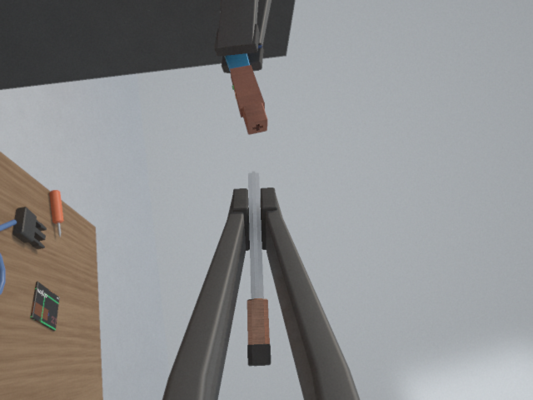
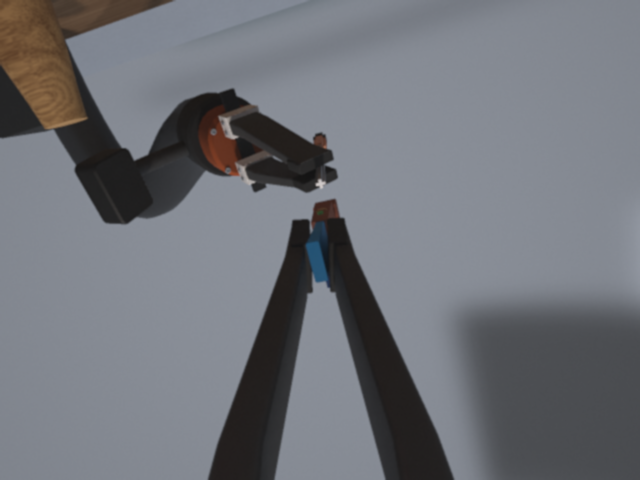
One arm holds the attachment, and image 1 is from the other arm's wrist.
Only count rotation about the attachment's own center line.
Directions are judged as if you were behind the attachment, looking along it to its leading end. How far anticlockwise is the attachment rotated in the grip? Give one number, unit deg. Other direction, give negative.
11
